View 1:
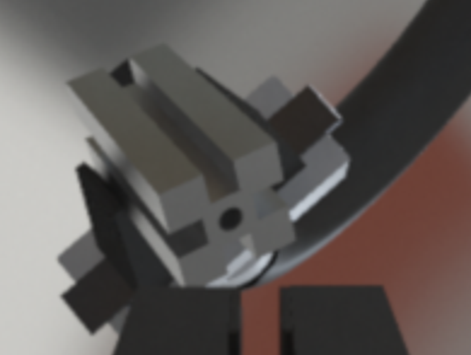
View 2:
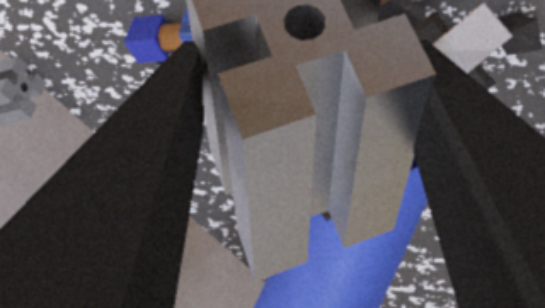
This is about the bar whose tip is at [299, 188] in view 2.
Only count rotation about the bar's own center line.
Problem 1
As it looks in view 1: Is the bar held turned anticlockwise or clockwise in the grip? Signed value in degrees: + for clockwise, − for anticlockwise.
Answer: 20
